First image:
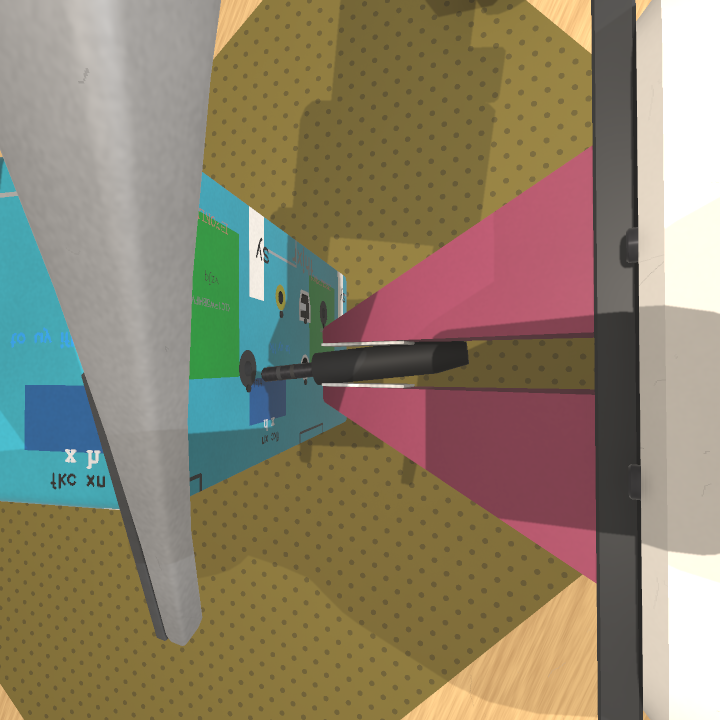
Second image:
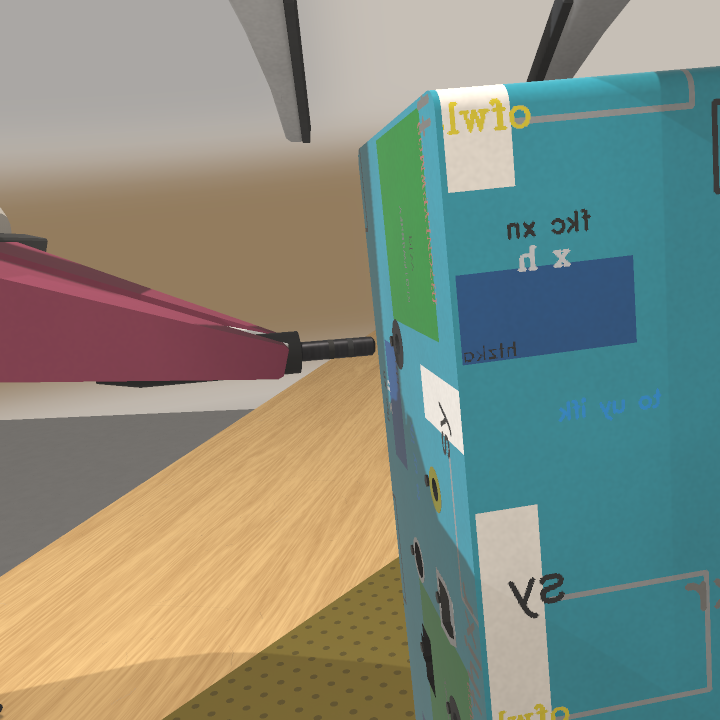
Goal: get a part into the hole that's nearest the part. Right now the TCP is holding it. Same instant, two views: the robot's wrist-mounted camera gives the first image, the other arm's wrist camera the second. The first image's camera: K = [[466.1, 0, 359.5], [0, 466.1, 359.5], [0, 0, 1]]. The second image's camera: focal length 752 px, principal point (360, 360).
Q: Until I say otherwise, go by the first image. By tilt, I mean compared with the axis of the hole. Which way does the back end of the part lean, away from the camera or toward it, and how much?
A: Toward the camera, 3 degrees.
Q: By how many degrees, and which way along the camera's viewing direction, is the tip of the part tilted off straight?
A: 3° away from the camera
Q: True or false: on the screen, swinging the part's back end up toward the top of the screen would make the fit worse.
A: True
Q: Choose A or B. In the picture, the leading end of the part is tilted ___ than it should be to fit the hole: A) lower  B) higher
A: A
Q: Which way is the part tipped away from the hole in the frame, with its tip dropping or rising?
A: dropping
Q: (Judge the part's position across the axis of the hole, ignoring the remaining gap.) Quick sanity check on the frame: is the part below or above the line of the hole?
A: Below
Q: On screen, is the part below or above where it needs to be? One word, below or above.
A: below
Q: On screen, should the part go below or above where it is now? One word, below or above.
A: above
